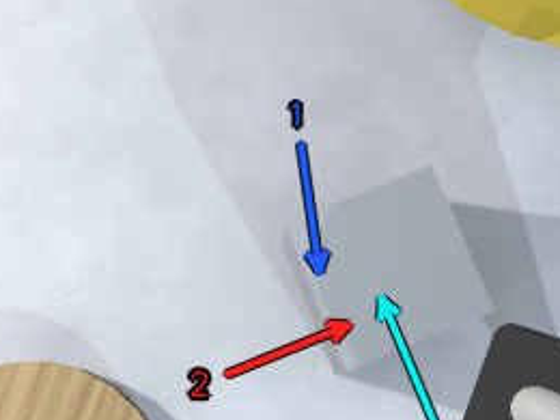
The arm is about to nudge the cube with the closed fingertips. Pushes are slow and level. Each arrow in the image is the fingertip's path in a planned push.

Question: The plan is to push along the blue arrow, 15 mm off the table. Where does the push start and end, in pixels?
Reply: From (301, 144) to (319, 271)

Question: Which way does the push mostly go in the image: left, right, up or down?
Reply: down

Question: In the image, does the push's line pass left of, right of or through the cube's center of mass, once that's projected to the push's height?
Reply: Left of it

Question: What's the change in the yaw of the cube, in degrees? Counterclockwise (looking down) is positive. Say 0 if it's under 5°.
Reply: 39
